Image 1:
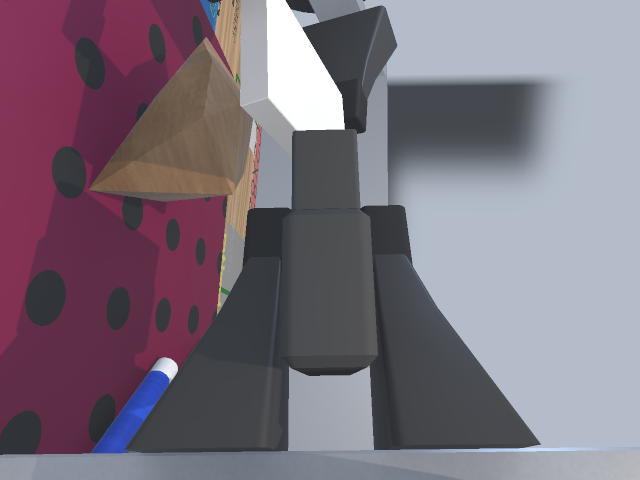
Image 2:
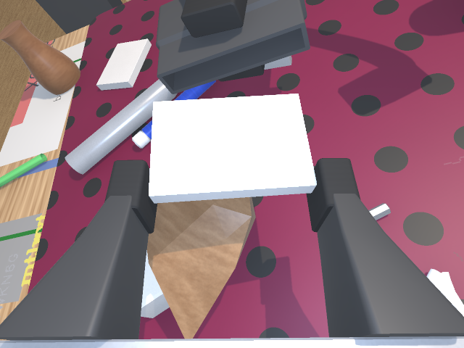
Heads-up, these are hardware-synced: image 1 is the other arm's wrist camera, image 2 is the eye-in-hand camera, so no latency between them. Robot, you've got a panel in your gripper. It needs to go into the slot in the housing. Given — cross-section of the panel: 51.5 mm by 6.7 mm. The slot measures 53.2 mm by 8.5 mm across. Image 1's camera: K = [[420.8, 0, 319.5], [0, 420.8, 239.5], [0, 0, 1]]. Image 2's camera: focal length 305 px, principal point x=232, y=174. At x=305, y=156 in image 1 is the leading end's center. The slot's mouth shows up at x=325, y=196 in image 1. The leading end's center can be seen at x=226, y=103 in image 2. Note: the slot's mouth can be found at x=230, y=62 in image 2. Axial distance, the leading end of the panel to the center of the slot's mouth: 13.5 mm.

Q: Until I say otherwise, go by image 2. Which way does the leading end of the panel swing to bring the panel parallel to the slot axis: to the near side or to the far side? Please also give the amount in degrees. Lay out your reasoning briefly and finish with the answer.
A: Leading end at x=226, y=103
30 mm back along its center line: x=232, y=178
If it were straight, that would be at x=229, y=177
The difference has a component of 1.2 px to the far side
At about 1.38 px/mm, that's 1.2 / 1.38 = 0.9 mm
Its tail end leans asin(0.9 / 30) = 2° that way, so its leading end points to the near side
Answer: Far side, 2°
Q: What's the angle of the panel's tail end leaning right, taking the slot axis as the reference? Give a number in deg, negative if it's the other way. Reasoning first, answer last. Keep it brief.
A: Leading end at x=226, y=103
30 mm back along its center line: x=232, y=178
If it were straight, that would be at x=229, y=177
The difference has a component of 2.4 px right
At about 3.11 px/mm, that's 2.4 / 3.11 = 0.8 mm
Its tail end leans asin(0.8 / 30) = 2° that way, so its leading end points left
Answer: 2
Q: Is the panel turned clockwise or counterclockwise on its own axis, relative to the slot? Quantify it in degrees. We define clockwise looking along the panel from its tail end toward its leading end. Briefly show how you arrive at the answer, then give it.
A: Across its leading end, its midline runs from x=155, y=107 to x=296, y=99
Matched to the slot, that would run from x=165, y=122 to x=296, y=81
So it's rolled about 22° clockwise
Answer: Clockwise, 22°
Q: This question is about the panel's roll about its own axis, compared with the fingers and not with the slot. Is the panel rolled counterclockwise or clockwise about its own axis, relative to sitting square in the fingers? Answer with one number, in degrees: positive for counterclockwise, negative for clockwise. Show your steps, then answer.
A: Across its leading end, its midline runs from x=155, y=107 to x=296, y=99
Square in the fingers, that would run from x=155, y=107 to x=296, y=99
So it's rolled about 0°
Answer: 0
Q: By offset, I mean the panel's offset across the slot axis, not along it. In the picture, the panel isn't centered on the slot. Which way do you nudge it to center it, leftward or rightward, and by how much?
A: Rightward, 2.2 mm
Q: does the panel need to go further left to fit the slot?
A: no
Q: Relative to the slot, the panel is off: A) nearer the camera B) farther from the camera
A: B
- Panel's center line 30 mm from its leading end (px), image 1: x=301, y=63
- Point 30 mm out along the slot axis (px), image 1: x=323, y=93
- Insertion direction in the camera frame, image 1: [0.01, 0.95, -0.33]
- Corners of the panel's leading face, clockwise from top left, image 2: x=153, y=101, x=298, y=93, x=294, y=105, x=157, y=113
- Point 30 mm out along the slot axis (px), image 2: x=234, y=130
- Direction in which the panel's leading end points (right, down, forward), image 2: [-0.07, -0.90, 0.43]
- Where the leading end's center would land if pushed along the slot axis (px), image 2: x=225, y=75
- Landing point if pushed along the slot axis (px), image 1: x=305, y=204
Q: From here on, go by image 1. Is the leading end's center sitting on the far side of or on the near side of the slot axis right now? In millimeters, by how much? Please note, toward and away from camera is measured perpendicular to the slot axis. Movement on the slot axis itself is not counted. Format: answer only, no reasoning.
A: Far side, 4.4 mm
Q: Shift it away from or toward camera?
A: Toward
